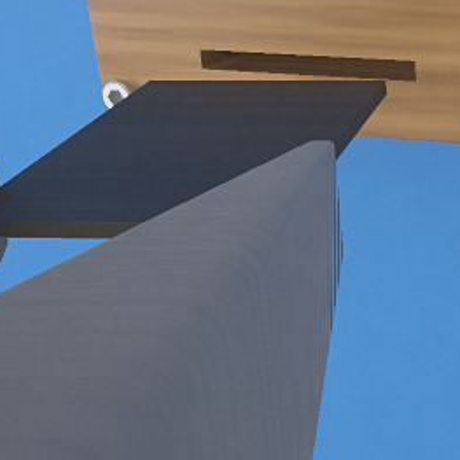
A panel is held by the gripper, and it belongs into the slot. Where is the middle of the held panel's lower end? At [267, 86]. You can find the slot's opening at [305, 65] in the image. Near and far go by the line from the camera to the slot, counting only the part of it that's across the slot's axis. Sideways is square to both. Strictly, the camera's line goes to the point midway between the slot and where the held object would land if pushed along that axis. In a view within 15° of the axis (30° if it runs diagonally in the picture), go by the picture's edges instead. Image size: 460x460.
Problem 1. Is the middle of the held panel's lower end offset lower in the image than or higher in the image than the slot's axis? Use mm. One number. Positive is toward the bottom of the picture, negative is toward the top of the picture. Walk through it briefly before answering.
Leading end at [267, 86], slot at [305, 65]
Gap along the axis ≈ 12.3 mm
Pushed straight in, it lands at [305, 67]
Its miss has a component of 2.1 px toward the bottom of the picture
Scale that way ≈ 5.79 px/mm
Offset = 2.1 / 5.79 = 0.4 mm
=> 0.4
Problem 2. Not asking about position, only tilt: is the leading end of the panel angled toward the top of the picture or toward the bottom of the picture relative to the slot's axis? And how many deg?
9 degrees up
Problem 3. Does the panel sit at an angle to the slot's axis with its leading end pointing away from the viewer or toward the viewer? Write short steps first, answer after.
Leading end at [267, 86]
30 mm back along its center line: [173, 173]
If it were straight, that would be at [145, 148]
The difference has a component of 8.8 px toward the viewer
At about 6.09 px/mm, that's 8.8 / 6.09 = 1.4 mm
Its tail end leans asin(1.4 / 30) = 3° that way, so its leading end points away from the viewer
=> away
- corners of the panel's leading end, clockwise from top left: [150, 79], [385, 79], [387, 93], [153, 93]
